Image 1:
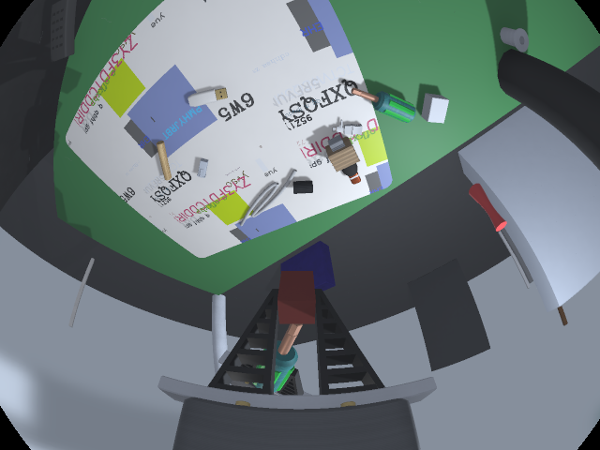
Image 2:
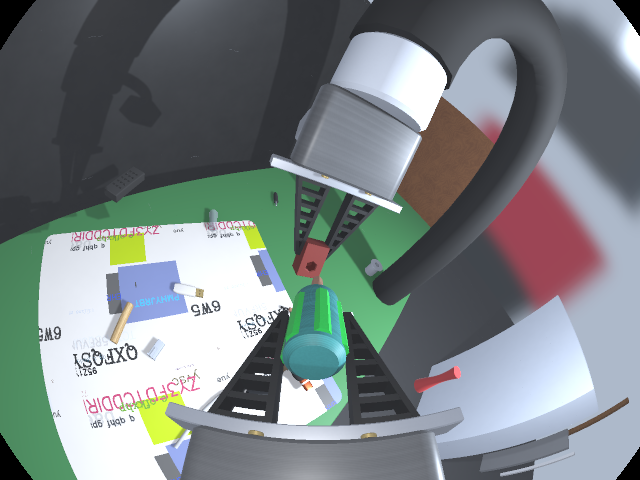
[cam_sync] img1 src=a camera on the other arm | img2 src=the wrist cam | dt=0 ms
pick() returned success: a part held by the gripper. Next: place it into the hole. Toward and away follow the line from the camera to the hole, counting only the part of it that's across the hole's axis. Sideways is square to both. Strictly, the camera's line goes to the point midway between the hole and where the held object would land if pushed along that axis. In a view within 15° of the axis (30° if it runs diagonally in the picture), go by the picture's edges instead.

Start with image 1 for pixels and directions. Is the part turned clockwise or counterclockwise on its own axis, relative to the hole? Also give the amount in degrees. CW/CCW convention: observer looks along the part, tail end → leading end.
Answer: 4° clockwise
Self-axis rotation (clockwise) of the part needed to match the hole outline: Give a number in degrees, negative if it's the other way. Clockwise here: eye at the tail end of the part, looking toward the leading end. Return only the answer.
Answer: -4
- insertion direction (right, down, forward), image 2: [-0.32, -0.35, 0.88]
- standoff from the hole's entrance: 17.5 mm
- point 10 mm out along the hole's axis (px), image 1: (297, 315)
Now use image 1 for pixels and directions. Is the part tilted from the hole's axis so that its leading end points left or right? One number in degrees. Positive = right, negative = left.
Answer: 20
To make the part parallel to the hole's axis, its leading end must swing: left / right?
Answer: left
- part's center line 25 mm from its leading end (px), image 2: (316, 296)
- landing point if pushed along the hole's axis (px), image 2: (310, 268)
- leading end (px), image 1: (297, 322)
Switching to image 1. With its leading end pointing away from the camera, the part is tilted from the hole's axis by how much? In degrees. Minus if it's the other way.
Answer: 1
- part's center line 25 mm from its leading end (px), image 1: (285, 345)
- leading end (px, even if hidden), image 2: (317, 280)
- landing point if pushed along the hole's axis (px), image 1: (297, 301)
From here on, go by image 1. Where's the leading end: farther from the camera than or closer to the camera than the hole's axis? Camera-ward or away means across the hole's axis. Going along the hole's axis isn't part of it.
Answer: farther
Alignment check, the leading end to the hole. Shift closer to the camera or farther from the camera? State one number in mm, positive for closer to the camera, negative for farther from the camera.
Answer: 1.6
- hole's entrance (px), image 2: (311, 266)
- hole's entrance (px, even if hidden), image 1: (296, 302)
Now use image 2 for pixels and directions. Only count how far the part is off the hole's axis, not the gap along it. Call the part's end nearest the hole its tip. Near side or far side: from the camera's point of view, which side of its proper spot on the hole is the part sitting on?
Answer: Far side
